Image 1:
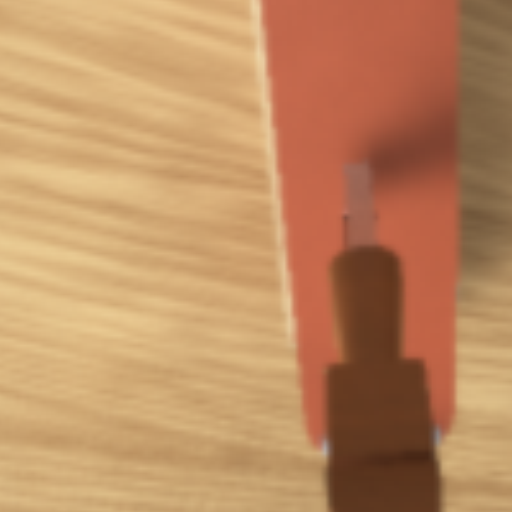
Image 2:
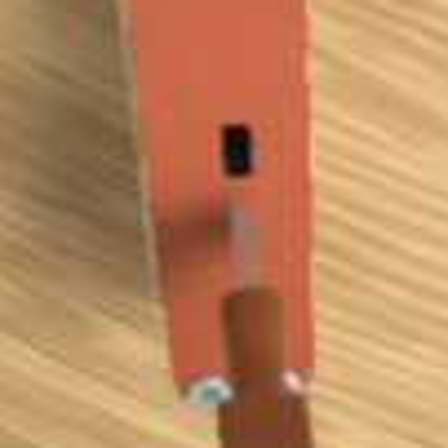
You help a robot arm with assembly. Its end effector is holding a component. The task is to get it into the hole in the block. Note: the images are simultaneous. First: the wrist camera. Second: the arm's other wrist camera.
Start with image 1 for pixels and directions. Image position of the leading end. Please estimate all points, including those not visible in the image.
(357, 185)

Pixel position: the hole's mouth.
(361, 237)

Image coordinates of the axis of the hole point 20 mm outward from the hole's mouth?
(373, 373)

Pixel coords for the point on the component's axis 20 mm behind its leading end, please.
(368, 319)

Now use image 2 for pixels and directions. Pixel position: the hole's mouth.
(237, 151)

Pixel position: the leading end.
(243, 226)

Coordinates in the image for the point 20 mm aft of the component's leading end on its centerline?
(255, 350)

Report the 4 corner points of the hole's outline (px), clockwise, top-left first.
(220, 125), (251, 123), (254, 175), (224, 178)

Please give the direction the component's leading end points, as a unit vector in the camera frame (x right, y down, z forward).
[-0.02, -0.46, 0.89]

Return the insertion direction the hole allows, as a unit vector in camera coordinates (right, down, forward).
[-0.01, -0.43, 0.91]

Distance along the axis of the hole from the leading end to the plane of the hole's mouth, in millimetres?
2.1 mm

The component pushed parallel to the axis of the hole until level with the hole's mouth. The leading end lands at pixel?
(242, 215)

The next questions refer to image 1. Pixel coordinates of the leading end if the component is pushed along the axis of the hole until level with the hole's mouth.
(356, 173)

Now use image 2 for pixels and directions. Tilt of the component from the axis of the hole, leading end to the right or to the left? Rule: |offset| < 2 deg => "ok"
ok

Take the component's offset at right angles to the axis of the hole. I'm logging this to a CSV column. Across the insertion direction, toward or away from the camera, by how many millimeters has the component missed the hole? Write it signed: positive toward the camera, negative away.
-9.0

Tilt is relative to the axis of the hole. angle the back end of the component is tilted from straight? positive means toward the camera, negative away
-2°

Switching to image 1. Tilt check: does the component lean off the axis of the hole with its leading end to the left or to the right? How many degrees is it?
0 deg

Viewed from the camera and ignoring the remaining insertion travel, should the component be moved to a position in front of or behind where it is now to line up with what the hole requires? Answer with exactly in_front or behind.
behind
